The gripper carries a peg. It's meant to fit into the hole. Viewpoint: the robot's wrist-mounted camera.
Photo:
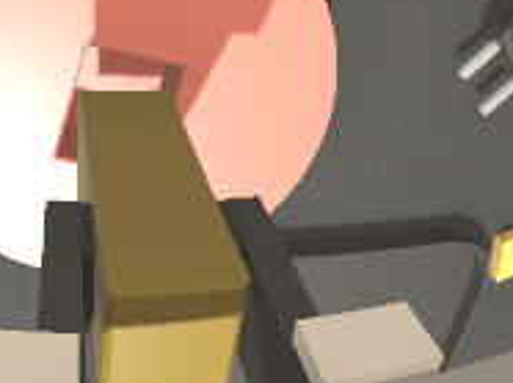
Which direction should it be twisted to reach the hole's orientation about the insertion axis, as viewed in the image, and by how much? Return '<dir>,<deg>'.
clockwise,13
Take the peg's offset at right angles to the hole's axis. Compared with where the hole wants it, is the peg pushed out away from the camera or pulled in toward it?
Pushed out
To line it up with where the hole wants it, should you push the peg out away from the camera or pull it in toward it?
Pull in
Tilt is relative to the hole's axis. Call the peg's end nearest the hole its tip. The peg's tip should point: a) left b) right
b
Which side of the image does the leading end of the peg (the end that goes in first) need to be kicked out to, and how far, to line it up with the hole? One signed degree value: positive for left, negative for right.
-2°
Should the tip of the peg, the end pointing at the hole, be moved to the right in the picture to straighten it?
Yes
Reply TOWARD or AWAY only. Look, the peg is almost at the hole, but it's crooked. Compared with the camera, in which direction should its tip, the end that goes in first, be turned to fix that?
AWAY
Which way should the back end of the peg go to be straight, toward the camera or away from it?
Toward the camera, by 3°.
